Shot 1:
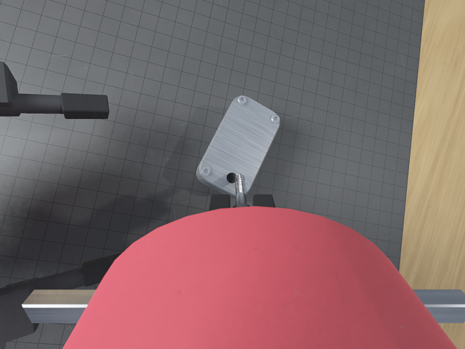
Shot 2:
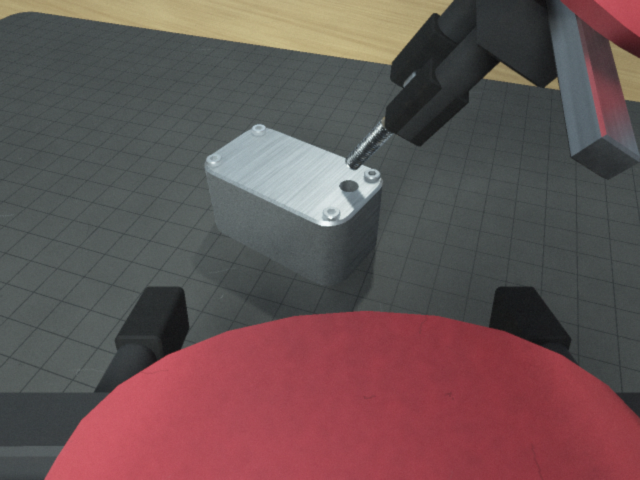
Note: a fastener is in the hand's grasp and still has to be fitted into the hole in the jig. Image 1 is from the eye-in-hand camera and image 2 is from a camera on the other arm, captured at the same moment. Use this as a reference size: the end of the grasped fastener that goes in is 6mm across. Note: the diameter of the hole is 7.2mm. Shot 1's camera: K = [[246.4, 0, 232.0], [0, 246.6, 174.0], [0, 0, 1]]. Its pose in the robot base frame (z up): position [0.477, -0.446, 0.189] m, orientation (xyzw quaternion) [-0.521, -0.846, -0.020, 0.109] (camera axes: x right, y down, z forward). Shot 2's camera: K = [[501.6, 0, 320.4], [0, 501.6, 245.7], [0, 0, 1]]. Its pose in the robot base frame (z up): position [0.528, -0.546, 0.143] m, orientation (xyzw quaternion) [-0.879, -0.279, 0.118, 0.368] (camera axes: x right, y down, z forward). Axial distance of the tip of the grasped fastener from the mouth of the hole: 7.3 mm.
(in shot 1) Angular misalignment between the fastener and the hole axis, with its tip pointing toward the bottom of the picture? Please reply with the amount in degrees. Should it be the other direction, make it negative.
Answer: -31
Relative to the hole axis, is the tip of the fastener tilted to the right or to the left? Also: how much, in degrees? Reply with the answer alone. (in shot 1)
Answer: 10° right
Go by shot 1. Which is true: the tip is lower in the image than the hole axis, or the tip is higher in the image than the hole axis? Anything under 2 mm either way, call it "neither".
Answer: neither
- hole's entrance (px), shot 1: (231, 177)
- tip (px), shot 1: (239, 177)
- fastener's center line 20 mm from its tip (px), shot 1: (240, 194)
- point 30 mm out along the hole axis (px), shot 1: (243, 174)
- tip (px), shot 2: (351, 163)
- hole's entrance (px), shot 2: (348, 186)
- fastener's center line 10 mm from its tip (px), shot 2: (367, 147)
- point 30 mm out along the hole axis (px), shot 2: (352, 111)
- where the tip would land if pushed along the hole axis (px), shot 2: (350, 180)
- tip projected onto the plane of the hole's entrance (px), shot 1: (237, 178)
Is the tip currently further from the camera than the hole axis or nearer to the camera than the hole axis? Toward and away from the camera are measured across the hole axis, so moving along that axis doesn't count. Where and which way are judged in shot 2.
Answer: further
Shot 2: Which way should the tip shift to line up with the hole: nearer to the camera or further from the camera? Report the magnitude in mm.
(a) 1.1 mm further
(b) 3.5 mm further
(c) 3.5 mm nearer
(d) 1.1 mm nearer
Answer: c
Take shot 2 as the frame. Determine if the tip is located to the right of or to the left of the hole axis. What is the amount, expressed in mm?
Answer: 0.6 mm right
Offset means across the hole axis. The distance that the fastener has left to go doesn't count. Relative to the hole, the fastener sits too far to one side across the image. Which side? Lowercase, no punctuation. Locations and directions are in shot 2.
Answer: right
